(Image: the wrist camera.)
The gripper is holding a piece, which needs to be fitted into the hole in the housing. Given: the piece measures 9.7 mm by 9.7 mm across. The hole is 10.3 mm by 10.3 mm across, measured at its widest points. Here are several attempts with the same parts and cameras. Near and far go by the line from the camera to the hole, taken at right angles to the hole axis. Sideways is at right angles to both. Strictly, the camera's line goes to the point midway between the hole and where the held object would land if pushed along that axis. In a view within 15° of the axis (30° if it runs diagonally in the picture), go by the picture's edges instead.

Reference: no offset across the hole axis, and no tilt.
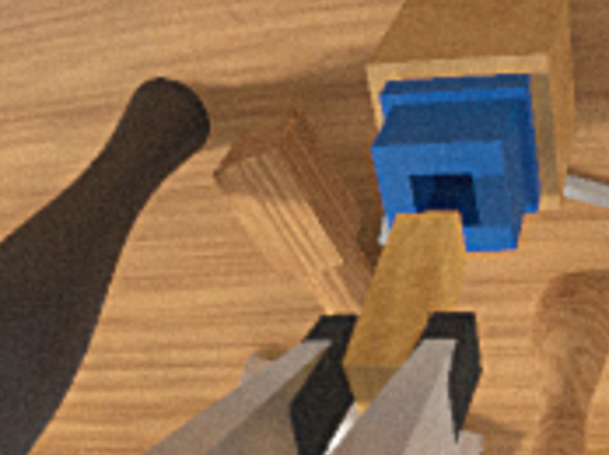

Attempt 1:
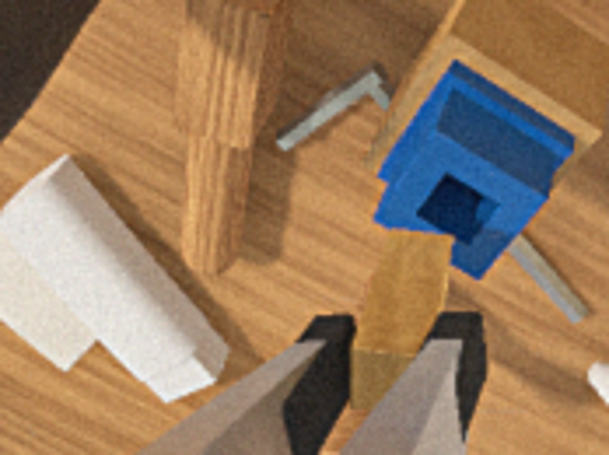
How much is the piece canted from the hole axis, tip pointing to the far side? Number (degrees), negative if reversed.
+10
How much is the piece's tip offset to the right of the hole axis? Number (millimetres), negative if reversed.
-3.4
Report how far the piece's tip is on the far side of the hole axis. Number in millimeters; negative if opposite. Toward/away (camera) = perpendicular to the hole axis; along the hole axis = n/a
+4.4
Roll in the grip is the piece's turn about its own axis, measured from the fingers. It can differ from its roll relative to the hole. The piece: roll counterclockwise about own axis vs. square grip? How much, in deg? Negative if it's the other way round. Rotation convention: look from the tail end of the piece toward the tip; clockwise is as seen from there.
-13
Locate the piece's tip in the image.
(419, 258)
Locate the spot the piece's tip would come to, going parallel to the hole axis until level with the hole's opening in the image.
(430, 225)

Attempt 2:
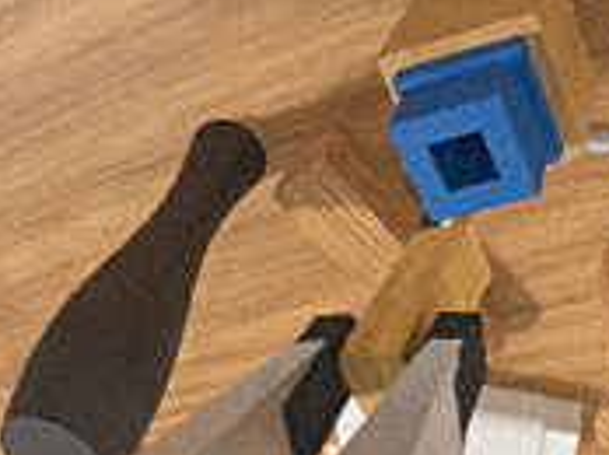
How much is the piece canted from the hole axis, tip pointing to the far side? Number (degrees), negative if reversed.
+4
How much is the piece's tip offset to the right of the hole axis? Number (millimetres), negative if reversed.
+2.8
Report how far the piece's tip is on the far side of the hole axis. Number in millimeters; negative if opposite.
+0.1
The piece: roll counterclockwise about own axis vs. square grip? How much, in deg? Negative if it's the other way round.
+12
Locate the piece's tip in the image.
(454, 252)
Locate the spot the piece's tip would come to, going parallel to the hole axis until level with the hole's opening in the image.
(478, 167)

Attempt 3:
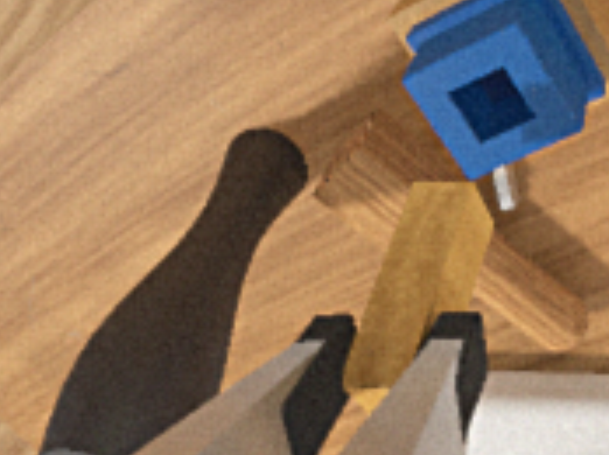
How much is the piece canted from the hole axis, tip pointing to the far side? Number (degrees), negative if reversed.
-21
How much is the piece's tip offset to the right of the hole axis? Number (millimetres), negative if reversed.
-0.9
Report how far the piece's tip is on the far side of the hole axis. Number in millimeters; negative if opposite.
+7.4
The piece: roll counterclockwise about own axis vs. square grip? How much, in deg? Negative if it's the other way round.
+9
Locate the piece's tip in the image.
(454, 202)
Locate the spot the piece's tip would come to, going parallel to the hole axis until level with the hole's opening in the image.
(473, 142)

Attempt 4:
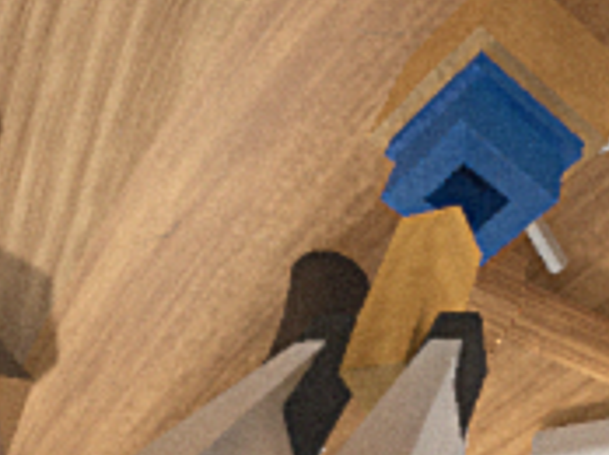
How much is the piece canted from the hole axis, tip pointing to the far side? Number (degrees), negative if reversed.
-2
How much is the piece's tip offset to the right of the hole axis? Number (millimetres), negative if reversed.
-2.2
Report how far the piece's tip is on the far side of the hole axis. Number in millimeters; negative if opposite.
-0.9
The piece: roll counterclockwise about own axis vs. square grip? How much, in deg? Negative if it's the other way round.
+13
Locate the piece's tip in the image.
(442, 236)
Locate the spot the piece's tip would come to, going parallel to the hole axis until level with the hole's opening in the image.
(455, 192)

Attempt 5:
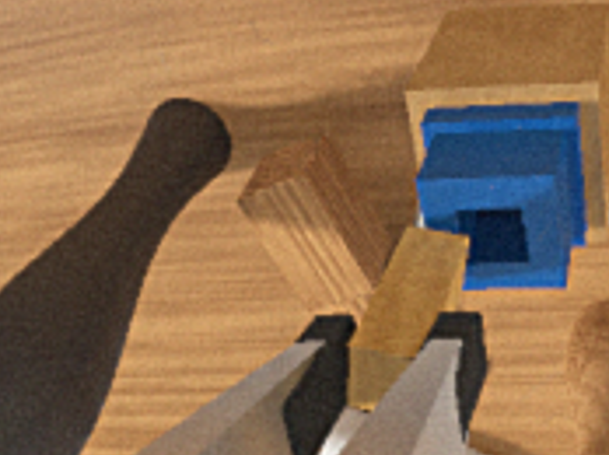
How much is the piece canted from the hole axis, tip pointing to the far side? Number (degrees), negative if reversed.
+8
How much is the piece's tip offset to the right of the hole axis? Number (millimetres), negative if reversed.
-7.7
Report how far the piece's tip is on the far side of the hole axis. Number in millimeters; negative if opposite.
+5.3
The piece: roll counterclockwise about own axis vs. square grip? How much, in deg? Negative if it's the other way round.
-14
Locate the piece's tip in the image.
(435, 257)
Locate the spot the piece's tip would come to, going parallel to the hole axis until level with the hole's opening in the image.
(437, 250)

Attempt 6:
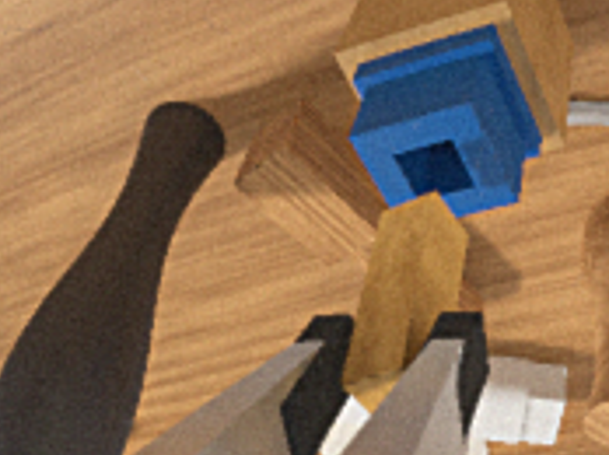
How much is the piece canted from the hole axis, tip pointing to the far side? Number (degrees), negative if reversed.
0
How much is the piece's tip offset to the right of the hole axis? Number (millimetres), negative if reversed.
+0.3
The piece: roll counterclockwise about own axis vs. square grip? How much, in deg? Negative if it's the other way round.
+20
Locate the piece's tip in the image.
(425, 222)
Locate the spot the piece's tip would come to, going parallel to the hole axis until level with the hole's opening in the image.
(436, 172)

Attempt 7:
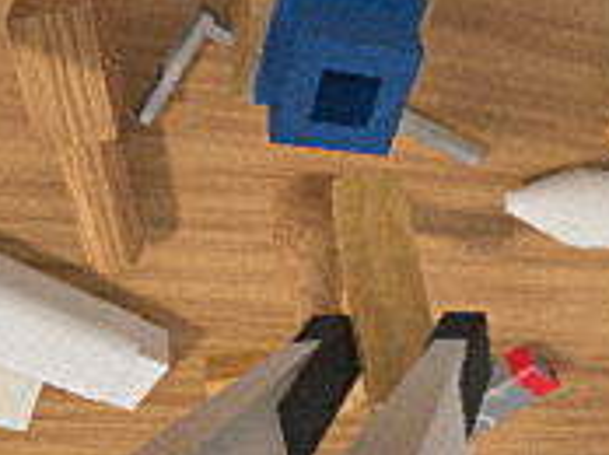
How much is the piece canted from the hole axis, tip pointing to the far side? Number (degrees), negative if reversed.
-21
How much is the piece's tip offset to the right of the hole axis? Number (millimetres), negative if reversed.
+0.7
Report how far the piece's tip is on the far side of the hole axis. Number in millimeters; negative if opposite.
-1.6
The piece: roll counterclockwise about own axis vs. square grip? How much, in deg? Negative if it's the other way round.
-21
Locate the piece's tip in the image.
(365, 188)
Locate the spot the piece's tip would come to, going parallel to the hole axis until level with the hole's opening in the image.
(348, 92)
